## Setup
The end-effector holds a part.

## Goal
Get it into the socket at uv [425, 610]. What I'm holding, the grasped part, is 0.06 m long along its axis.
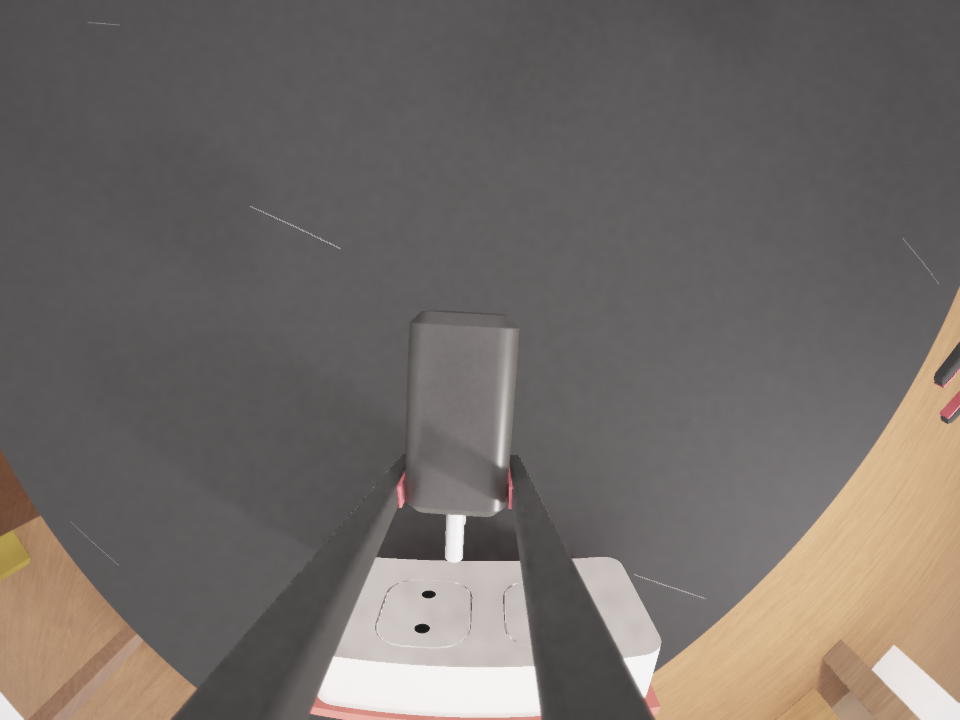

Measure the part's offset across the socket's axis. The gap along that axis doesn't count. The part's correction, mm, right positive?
-10 mm

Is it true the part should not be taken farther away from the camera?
No

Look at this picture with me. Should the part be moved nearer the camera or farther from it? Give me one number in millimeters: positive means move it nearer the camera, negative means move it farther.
-14 mm

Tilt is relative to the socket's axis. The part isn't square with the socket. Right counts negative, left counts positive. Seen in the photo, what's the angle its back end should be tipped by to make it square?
3°

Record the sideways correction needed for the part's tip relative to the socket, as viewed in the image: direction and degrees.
Right, 3°
